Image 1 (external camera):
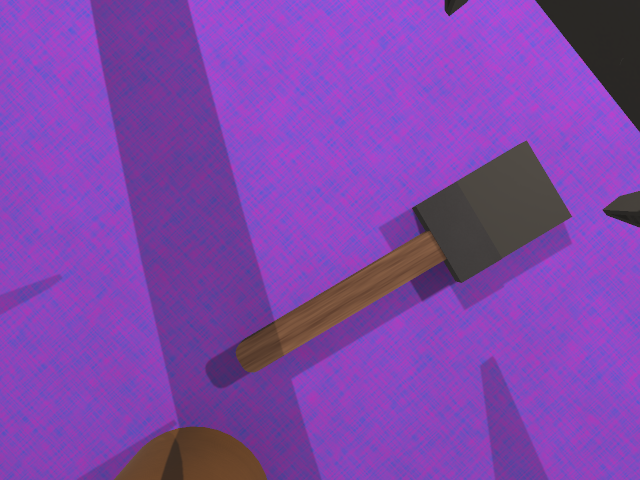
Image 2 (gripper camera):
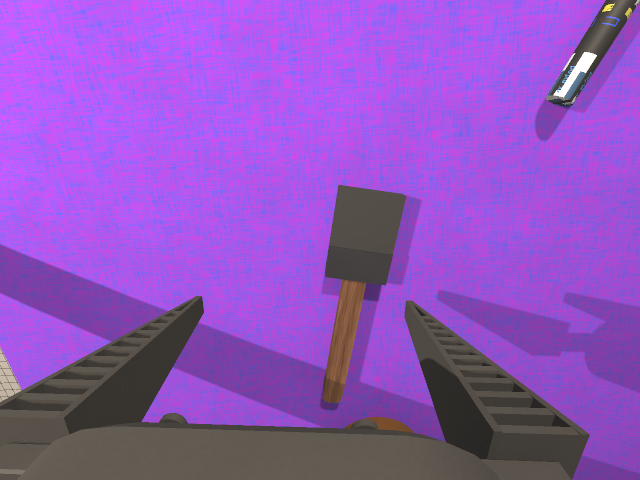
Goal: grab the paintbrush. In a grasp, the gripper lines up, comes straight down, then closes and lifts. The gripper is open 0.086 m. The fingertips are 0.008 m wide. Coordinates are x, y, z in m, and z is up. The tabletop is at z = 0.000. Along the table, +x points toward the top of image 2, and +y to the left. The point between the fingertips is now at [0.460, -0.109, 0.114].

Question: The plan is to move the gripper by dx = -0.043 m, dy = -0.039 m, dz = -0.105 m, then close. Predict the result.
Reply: It's held firmly, and lifts cleanly.

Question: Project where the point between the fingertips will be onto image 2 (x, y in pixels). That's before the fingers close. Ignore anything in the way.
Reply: [362, 284]

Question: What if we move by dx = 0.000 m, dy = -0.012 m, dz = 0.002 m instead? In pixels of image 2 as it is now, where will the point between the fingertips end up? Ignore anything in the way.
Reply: [331, 308]

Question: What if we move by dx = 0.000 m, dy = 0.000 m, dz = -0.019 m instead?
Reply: [306, 285]

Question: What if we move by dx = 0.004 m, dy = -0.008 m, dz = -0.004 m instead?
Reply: [322, 293]

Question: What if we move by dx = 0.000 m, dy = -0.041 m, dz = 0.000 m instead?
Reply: [401, 307]
